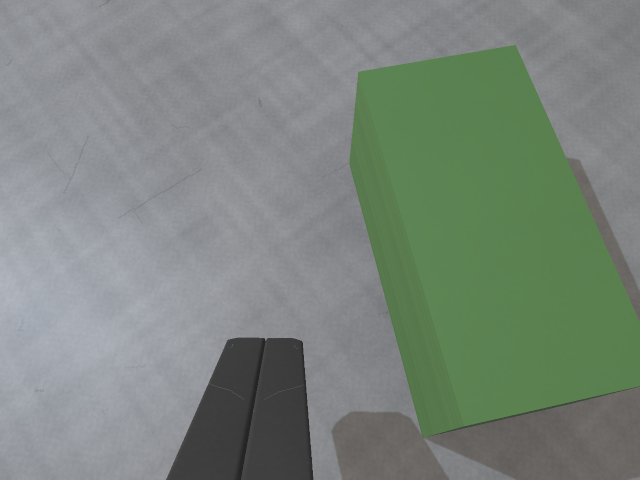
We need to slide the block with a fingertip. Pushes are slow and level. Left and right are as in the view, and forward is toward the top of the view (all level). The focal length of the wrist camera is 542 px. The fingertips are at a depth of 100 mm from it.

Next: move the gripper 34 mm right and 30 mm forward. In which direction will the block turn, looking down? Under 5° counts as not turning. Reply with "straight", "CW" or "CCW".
CW

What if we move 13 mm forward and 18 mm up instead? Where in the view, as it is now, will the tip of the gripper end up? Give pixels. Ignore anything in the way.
(259, 247)

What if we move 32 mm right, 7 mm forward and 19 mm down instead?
(421, 336)
